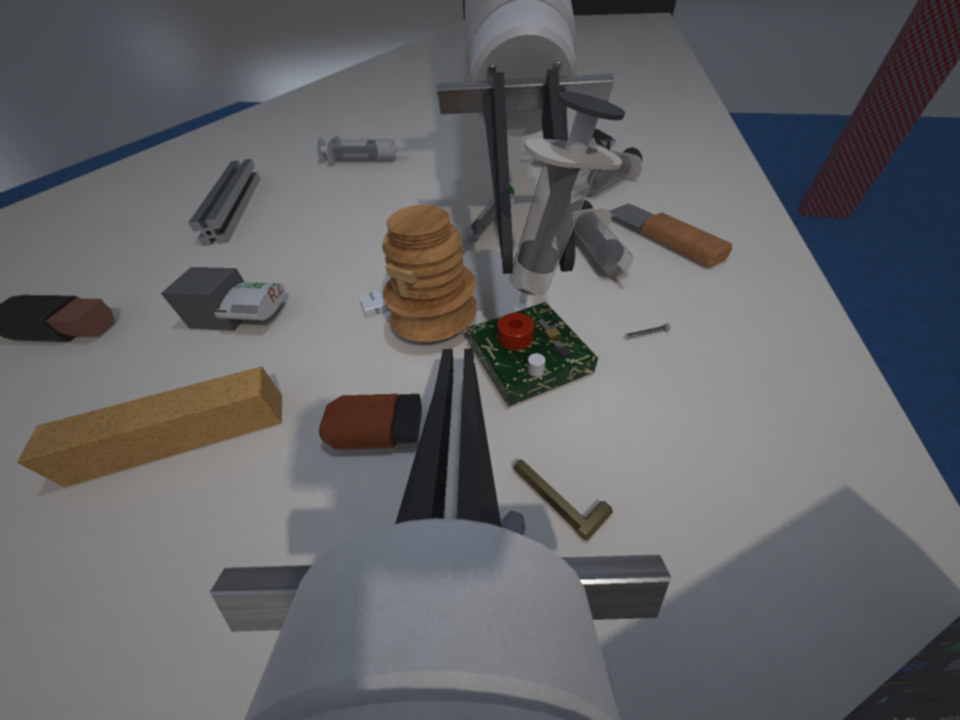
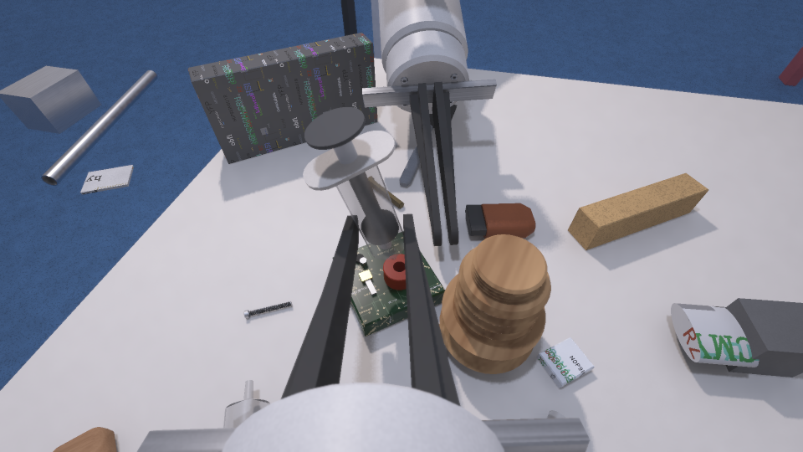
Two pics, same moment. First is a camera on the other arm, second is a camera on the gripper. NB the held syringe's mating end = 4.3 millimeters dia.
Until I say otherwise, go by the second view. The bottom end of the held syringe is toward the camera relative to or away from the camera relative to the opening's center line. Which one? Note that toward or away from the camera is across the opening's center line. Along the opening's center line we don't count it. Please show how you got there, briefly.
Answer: The second view: tip at (393,257), opening at (399,266)
The first view: tip at (522,302), opening at (515,323)
Let g be the gap along the axis, d the offset away from the second view's camera, and s the offset to the right in the second view
s ≈ -3.0 mm
In the second view it looks 4.9 mm out along the axis: 0.57 g + 0.82 d + 0.01 s = 4.9
In the first view it looks 10.6 mm out along the axis: 0.75 g - 0.66 d - 0.06 s = 10.6
Solving: g = 11.9 mm, d = -2.3 mm
So: Toward
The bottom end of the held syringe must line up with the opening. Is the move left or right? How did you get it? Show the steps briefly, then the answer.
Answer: Tip at (393,257), opening at (399,266)
Gap along the axis ≈ 11.9 mm
Pushed straight in, it lands at (394,270)
Its miss has a component of 5.4 px left
Scale that way ≈ 1.81 px/mm
Offset = 5.4 / 1.81 = 3.0 mm
So: Right
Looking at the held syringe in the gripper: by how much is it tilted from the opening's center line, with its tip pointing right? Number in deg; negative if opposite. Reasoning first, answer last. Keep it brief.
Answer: Tip at (393,257)
50 mm back along its center line: (363,190)
If it were straight, that would be at (391,187)
The difference has a component of 28.0 px left
At about 2.35 px/mm, that's 28.0 / 2.35 = 11.9 mm
Its back end leans asin(11.9 / 50) = 14° that way, so its tip points right
So: 14
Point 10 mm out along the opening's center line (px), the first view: (516,308)
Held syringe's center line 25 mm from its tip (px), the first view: (537,257)
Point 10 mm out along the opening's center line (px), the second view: (399,255)
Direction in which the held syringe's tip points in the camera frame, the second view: [0.24, 0.63, 0.74]
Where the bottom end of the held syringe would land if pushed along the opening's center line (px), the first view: (521,320)
